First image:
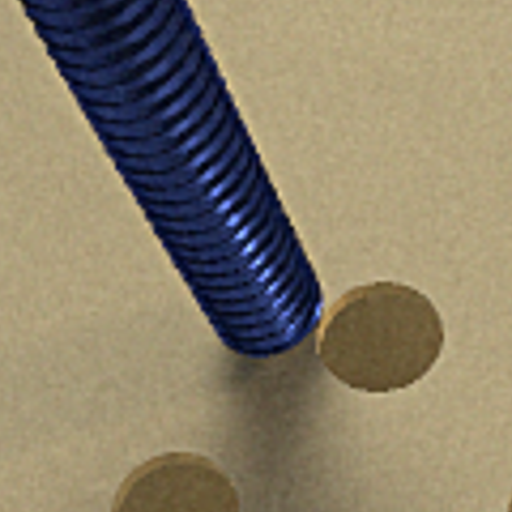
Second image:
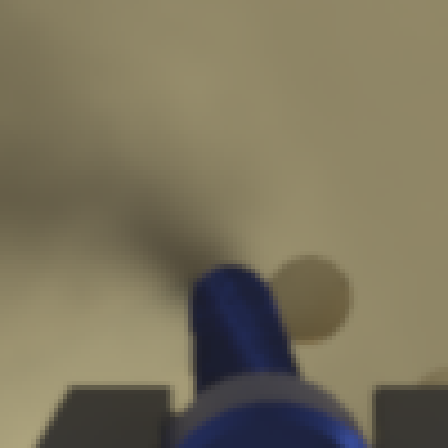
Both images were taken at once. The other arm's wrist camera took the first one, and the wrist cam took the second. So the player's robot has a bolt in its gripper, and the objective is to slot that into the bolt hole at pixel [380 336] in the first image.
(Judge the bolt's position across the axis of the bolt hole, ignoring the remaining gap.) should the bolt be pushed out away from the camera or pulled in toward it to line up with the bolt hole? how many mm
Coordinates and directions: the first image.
pulled in toward the camera, 4 mm
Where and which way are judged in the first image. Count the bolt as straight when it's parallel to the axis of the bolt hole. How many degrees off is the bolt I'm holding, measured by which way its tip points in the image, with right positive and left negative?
8°
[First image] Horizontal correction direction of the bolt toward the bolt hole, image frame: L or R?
R
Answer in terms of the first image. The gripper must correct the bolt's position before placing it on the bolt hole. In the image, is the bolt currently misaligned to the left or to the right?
To the left
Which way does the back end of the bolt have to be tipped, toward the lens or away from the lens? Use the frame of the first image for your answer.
Toward the lens
